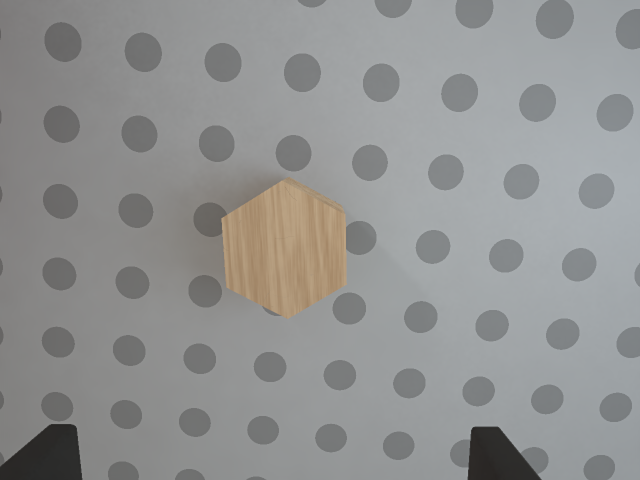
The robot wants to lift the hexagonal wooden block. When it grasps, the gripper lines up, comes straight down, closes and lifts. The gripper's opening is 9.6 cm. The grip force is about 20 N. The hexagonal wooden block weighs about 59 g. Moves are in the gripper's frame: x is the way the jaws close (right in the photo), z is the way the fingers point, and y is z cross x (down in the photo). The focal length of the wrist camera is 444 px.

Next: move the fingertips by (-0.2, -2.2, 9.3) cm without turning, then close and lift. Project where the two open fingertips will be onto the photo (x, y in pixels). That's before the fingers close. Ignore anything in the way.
(184, 277) and (400, 278)

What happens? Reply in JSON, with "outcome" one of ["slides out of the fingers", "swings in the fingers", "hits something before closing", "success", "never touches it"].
{"outcome": "success"}

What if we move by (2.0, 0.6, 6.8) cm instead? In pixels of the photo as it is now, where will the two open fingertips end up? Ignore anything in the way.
(222, 362) and (462, 363)

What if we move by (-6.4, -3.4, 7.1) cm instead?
(7, 263) and (251, 264)

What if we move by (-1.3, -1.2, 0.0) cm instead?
(24, 421) and (418, 423)
